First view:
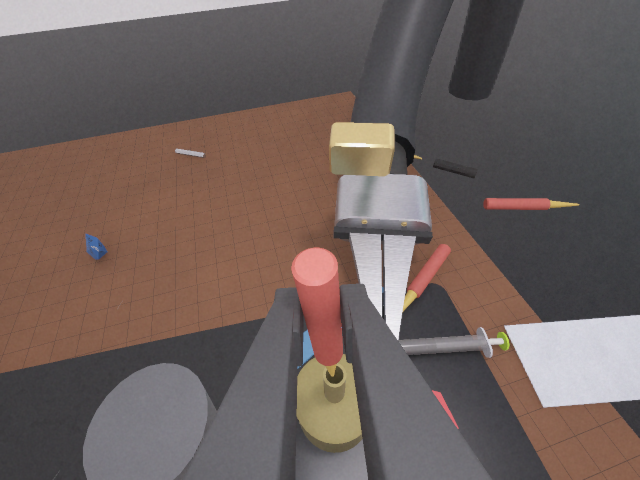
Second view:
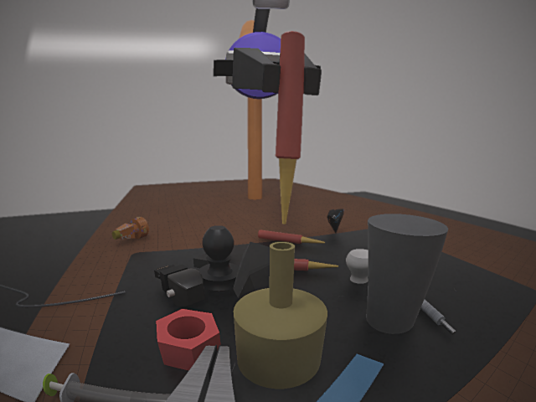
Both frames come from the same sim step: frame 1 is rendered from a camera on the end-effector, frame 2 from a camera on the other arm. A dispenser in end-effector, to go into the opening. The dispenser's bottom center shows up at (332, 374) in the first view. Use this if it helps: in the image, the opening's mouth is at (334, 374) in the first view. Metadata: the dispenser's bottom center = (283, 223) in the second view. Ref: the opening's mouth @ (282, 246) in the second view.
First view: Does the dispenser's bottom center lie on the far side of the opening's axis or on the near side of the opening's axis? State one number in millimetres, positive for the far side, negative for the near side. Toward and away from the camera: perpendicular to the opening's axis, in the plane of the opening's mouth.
-3

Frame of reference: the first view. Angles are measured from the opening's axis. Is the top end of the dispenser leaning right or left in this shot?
Left.

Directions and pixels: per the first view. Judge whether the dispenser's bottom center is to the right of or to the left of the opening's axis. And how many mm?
left, 1 mm

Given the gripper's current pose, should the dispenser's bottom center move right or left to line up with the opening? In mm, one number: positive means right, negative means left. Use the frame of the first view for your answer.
+1

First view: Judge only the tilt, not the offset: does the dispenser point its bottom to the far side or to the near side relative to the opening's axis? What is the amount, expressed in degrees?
far side, 1°

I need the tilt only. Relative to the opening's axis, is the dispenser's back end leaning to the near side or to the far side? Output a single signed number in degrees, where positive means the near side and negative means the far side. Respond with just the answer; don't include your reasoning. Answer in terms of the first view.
+1
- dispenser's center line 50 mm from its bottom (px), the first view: (326, 336)
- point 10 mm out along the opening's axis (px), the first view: (334, 368)
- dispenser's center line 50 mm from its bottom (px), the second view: (289, 125)
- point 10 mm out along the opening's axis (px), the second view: (282, 227)
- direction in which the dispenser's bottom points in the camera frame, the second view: [-0.05, 0.99, 0.16]
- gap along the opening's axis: 11 mm
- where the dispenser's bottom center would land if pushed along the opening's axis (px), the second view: (283, 243)
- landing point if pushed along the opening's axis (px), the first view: (332, 381)
